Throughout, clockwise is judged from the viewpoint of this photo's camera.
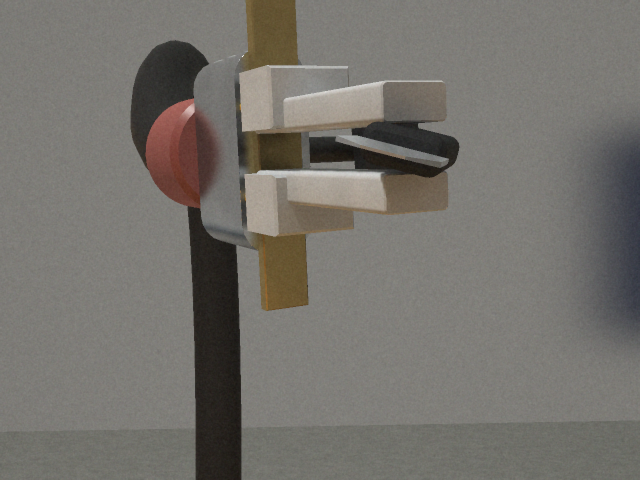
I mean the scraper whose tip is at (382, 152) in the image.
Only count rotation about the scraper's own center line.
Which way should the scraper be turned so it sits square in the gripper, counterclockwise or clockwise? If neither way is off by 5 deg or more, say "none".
Counterclockwise

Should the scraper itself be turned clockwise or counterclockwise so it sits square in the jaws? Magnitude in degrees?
Counterclockwise, 16 deg
